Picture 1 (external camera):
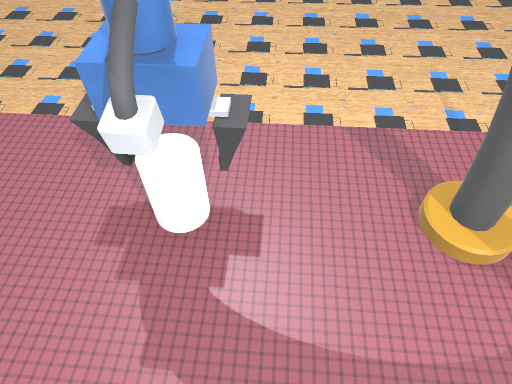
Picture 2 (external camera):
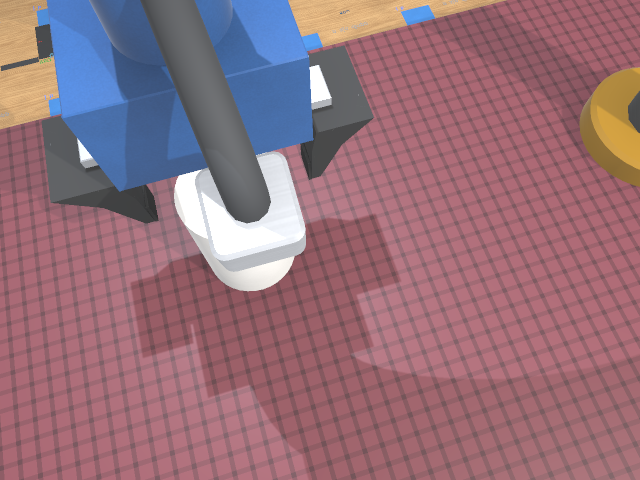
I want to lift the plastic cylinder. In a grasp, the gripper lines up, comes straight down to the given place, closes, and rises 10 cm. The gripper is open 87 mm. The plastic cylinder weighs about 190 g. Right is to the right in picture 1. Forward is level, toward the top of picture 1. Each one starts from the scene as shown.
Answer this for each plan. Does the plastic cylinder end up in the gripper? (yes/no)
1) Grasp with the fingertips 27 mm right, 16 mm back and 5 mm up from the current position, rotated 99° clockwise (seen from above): no
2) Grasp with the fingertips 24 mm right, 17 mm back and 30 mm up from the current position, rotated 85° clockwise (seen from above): no
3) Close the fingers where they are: yes
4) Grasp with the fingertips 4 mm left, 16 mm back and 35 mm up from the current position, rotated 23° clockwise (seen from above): no
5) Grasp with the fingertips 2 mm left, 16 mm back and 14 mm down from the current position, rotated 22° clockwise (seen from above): yes
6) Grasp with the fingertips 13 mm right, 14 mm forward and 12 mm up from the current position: no
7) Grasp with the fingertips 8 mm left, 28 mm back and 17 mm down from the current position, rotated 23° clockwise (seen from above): yes
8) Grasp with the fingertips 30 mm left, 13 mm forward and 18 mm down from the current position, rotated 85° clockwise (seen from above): no
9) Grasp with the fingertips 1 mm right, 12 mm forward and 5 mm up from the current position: no
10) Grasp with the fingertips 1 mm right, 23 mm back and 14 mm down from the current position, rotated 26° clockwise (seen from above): yes
